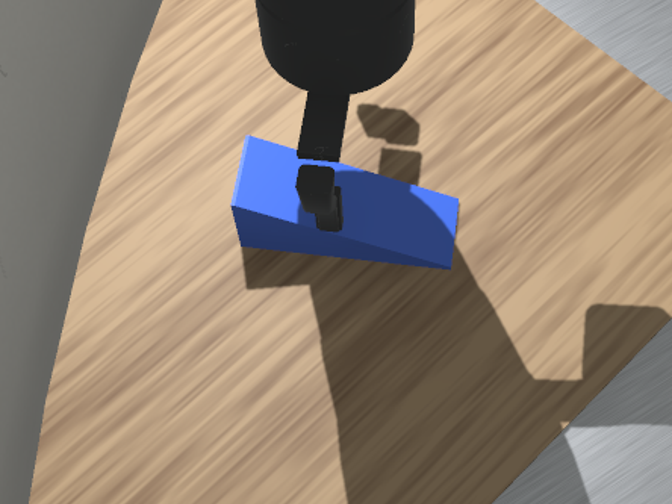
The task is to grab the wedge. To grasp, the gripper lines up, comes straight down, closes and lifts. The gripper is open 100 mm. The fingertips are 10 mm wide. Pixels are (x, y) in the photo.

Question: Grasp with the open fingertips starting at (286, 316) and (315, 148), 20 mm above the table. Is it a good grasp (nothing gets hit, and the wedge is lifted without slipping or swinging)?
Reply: Yes
